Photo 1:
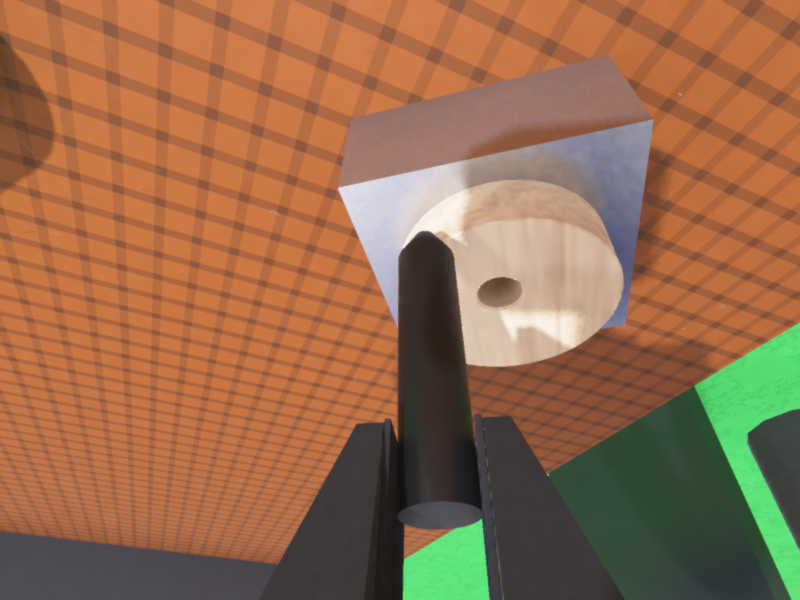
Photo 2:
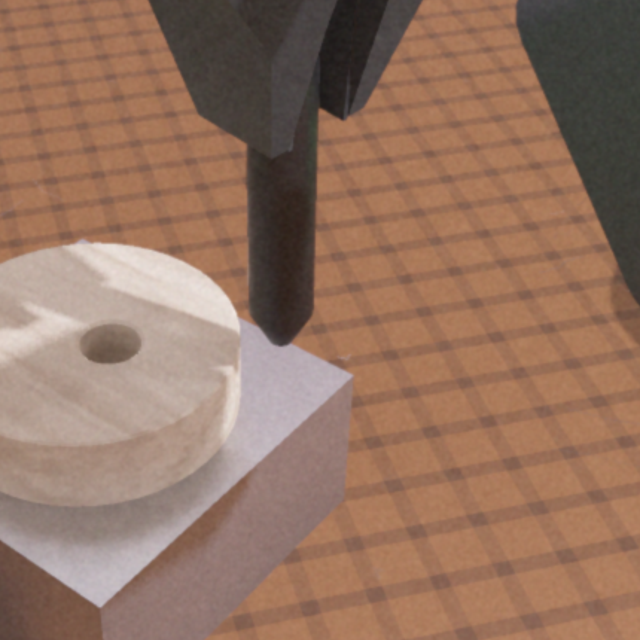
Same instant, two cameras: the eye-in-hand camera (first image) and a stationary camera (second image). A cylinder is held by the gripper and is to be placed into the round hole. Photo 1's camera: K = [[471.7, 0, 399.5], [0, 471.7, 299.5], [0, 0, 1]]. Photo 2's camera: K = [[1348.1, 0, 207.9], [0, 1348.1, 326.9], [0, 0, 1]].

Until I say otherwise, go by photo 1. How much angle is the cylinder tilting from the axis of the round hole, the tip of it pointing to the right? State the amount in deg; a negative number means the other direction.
-1
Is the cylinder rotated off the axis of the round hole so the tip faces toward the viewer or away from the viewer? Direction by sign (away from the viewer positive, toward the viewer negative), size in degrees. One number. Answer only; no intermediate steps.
0
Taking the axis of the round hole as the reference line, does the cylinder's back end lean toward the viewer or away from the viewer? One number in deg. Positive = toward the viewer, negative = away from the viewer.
0
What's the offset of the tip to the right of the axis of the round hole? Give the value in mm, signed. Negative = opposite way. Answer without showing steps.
-16.4
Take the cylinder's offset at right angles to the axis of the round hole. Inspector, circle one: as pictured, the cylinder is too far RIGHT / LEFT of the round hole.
Left
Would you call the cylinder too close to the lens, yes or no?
Yes
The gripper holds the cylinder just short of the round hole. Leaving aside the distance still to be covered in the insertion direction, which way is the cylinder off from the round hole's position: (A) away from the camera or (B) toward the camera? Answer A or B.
B
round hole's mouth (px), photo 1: x=500, y=294
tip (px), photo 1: x=424, y=238
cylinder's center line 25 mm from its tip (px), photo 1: x=429, y=328
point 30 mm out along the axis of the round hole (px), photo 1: x=515, y=392
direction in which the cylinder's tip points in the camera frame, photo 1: [0.00, -0.74, 0.67]
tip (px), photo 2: x=280, y=338
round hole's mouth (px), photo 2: x=110, y=341
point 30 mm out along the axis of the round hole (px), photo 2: x=100, y=210
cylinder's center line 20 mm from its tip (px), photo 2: x=281, y=250
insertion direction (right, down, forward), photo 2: [0.01, 0.77, 0.64]
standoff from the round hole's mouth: 7.2 mm
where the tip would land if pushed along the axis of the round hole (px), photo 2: x=280, y=368
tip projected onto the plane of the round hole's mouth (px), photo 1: x=424, y=217
